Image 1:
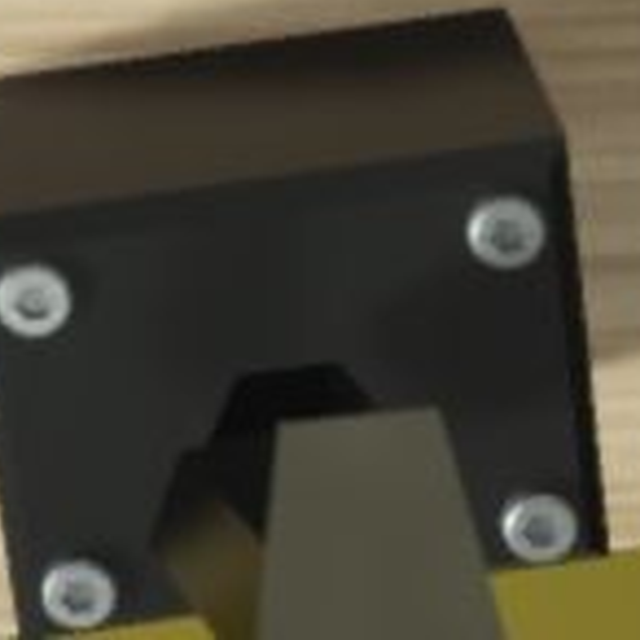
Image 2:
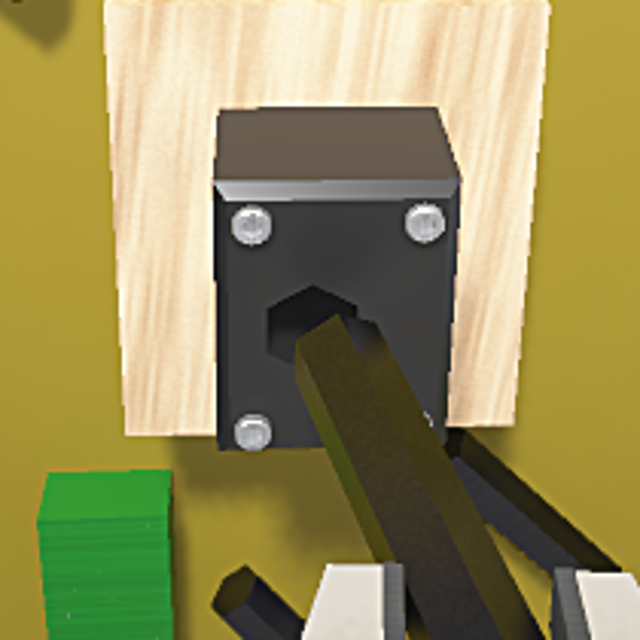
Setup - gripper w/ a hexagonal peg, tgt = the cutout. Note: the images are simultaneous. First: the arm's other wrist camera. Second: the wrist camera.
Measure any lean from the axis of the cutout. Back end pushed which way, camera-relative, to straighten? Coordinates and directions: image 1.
Away from the camera.
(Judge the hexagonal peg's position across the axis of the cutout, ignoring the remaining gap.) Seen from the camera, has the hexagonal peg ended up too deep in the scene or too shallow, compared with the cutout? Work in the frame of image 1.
Too shallow
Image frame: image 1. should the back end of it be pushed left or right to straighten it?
left
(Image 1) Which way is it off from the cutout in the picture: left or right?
Left
